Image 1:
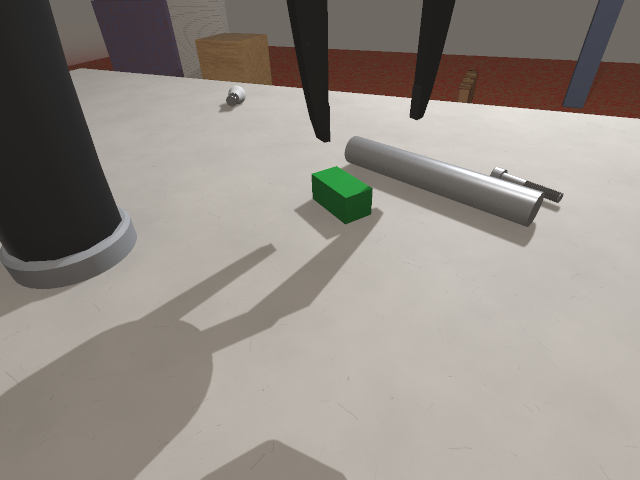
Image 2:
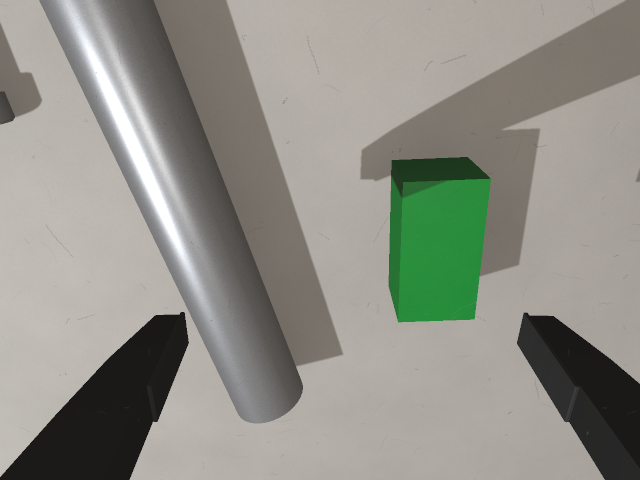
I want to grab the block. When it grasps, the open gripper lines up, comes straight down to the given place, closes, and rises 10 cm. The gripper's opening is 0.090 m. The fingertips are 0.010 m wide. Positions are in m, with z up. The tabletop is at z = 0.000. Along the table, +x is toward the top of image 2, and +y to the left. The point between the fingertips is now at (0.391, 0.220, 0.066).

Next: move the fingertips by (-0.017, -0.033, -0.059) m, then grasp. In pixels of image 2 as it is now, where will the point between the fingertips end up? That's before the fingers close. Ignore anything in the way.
(424, 275)

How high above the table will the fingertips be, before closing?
0.007 m

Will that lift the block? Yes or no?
Yes

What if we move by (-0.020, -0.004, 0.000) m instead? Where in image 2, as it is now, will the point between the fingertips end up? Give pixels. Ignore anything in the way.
(364, 385)

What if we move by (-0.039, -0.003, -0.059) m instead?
(348, 321)
